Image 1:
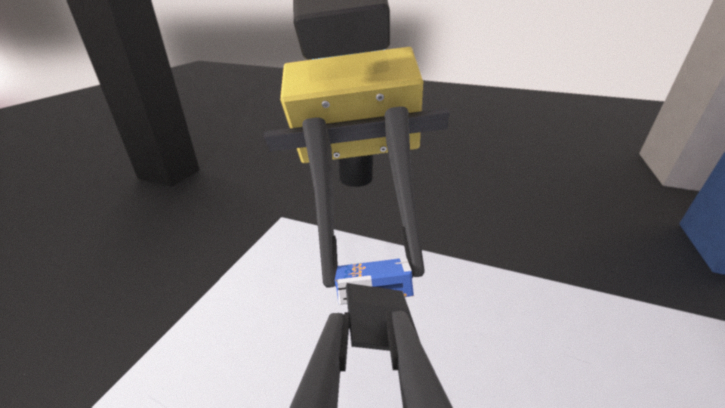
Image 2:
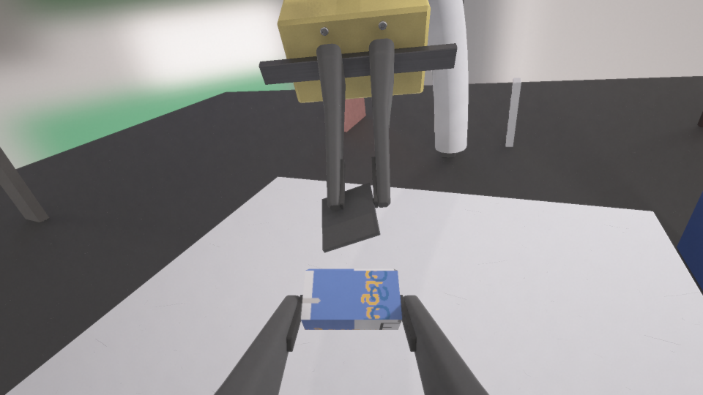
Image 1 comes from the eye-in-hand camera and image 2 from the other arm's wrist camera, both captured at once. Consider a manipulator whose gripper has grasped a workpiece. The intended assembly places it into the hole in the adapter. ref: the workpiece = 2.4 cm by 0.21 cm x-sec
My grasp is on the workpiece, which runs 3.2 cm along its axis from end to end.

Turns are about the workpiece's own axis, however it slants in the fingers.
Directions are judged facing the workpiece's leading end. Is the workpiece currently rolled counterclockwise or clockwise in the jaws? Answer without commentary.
counterclockwise
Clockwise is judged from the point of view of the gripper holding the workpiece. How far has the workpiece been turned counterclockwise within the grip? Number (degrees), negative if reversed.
-16
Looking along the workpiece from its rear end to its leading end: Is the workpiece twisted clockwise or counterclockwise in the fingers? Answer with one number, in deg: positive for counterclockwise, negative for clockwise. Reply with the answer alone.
-16
